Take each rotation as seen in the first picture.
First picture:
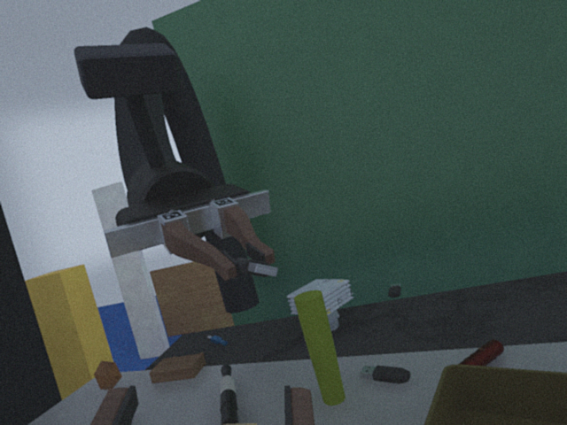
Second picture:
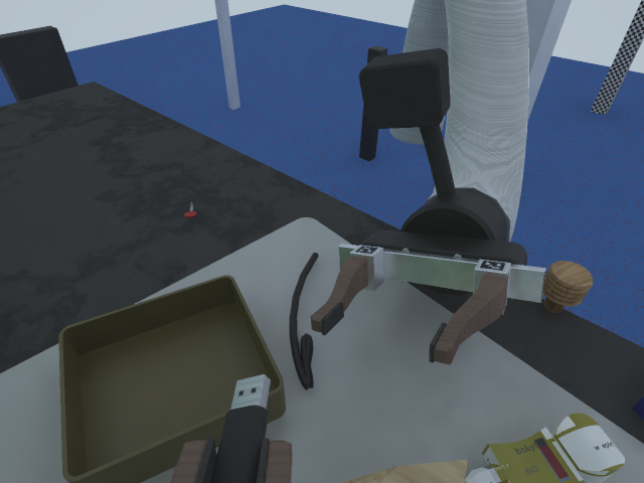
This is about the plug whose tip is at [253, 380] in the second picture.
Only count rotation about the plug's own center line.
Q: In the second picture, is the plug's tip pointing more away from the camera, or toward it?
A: away

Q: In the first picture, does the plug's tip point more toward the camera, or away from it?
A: toward

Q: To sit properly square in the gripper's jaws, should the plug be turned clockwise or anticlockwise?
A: anticlockwise
